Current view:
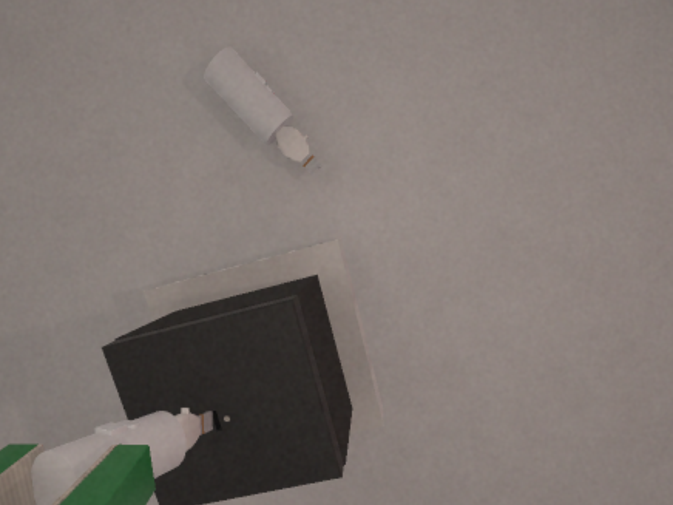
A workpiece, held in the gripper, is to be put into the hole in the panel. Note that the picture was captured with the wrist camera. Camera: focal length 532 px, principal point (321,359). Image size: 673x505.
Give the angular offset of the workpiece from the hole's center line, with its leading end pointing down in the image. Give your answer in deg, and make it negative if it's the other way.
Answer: 5
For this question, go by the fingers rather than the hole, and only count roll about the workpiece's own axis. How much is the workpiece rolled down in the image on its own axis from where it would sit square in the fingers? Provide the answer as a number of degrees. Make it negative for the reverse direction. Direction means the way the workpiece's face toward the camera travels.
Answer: 1
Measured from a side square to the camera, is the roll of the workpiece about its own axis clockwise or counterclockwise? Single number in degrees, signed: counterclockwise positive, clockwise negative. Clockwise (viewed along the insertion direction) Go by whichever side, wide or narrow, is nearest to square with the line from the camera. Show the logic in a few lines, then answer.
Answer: Across its leading end, its midline runs from (210,410) to (211,429)
Square to the camera, that would run from (207,411) to (214,428)
So it's rolled about 25° clockwise
Answer: -25
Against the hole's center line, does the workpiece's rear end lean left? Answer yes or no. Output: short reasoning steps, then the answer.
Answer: Leading end at (211,420)
50 mm back along its center line: (94,471)
If it were straight, that would be at (149,495)
The difference has a component of 58.5 px left
At about 3.94 px/mm, that's 58.5 / 3.94 = 14.8 mm
Its rear end leans asin(14.8 / 50) = 17° that way, so its leading end points right
Answer: yes
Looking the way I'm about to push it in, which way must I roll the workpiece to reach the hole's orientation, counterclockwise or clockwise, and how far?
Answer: Counterclockwise, 13°.
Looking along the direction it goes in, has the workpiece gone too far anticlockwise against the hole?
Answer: No
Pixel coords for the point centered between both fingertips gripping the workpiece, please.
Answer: (82,467)
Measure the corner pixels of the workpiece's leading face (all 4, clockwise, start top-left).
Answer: (209,410), (212,410), (212,429), (210,429)
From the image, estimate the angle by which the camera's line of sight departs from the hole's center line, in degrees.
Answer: 27
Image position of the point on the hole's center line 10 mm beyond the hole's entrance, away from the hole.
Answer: (207,432)
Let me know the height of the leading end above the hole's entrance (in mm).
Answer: 1.6
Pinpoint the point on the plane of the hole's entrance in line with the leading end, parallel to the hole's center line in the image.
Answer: (212,418)
